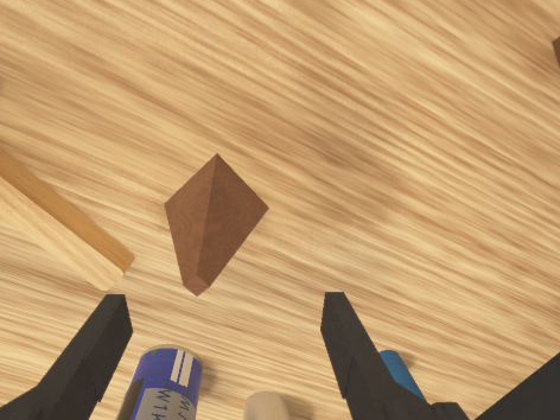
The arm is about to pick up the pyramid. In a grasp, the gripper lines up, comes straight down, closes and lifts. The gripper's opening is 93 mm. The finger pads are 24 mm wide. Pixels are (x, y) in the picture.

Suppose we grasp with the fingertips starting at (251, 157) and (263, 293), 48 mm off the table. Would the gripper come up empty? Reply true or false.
true
